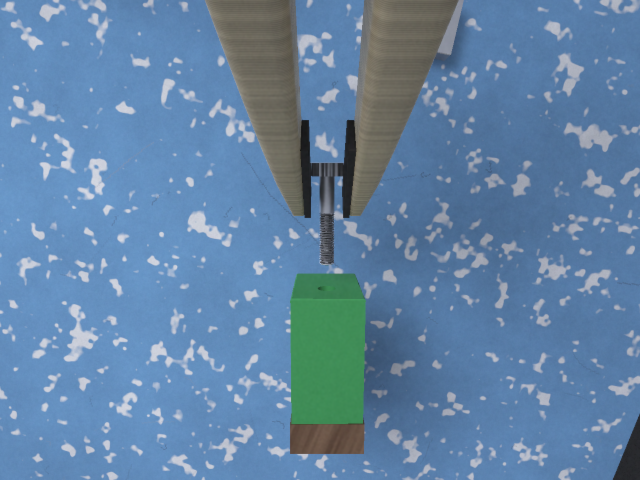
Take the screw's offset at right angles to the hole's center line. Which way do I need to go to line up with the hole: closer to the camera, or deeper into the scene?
Closer to the camera.

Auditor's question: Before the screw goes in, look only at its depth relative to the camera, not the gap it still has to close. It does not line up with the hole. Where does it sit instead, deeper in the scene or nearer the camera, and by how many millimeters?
Deeper in the scene, 3.5 mm

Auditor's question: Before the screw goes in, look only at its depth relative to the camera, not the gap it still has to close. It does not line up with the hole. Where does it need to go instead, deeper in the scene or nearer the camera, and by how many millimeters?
Nearer the camera, 3.5 mm

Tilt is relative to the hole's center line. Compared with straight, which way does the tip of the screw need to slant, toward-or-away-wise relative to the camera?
Toward the camera

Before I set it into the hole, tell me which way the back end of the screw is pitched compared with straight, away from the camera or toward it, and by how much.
Toward the camera by 4°

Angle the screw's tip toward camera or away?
toward
